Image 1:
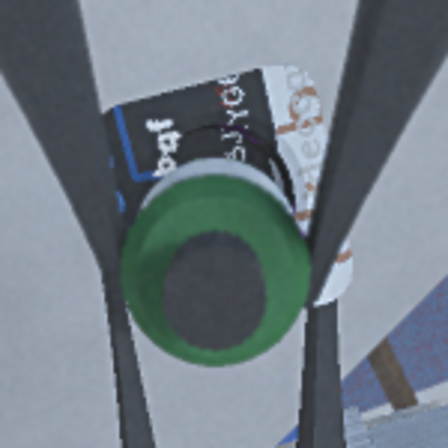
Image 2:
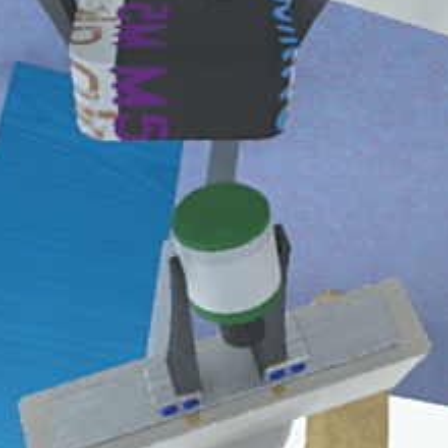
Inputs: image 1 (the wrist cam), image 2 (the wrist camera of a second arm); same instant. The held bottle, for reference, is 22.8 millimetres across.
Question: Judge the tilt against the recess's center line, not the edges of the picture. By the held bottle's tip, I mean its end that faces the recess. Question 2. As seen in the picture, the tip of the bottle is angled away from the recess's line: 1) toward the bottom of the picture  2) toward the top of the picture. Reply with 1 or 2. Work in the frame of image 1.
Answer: 2

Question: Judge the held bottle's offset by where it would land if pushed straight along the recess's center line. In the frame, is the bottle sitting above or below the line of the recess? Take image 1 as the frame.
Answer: Below

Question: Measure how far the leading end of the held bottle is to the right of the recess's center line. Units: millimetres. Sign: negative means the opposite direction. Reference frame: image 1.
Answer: -6.1

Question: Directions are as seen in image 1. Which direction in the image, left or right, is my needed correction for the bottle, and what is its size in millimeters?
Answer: Right, 6.1 mm

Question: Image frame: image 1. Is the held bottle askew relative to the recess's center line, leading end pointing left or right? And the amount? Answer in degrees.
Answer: right, 9°

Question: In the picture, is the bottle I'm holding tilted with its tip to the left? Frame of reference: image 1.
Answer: No

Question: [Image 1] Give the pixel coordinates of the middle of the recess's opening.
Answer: (224, 201)

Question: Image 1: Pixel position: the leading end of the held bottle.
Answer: (215, 240)

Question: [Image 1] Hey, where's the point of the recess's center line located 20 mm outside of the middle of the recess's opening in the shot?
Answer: (245, 194)

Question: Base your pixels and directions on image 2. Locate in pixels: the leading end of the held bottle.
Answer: (217, 205)

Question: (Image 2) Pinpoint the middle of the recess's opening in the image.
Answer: (183, 78)

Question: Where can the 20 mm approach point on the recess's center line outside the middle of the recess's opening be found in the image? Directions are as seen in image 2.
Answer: (183, 155)

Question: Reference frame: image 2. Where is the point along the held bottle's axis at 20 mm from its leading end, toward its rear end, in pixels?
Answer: (231, 272)

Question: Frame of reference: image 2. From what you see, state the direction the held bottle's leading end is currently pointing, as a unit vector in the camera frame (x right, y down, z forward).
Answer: [-0.19, -0.83, -0.53]

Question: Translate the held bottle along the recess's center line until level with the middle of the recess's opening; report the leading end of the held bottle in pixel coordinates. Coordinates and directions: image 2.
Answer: (222, 91)

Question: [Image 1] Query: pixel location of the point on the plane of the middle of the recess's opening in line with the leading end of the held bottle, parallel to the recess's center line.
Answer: (188, 243)

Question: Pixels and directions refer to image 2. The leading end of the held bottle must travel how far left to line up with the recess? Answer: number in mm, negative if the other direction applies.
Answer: +7.8
